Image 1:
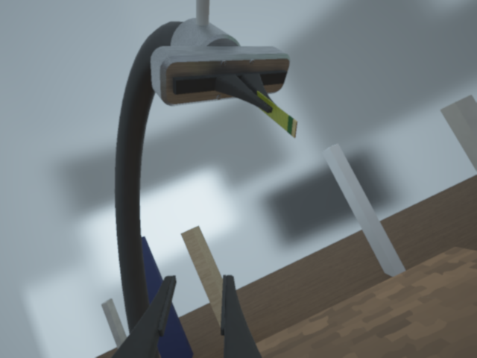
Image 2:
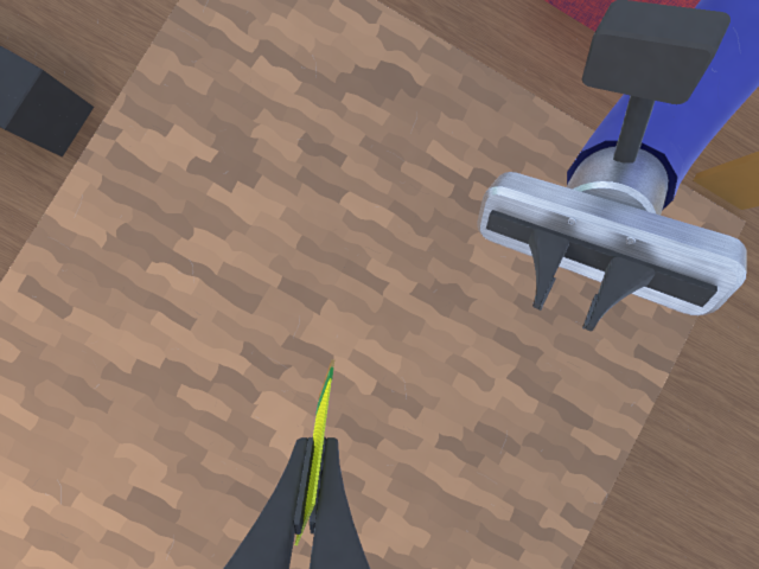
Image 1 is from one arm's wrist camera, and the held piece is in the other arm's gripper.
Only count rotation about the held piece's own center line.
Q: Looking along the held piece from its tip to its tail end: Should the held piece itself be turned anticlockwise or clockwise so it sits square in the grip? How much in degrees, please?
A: clockwise, 19 degrees
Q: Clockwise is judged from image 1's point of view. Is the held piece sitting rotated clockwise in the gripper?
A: no
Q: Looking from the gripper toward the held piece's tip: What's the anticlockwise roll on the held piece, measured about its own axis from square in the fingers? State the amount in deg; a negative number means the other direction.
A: -19
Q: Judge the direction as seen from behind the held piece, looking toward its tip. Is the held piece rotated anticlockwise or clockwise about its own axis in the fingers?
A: clockwise
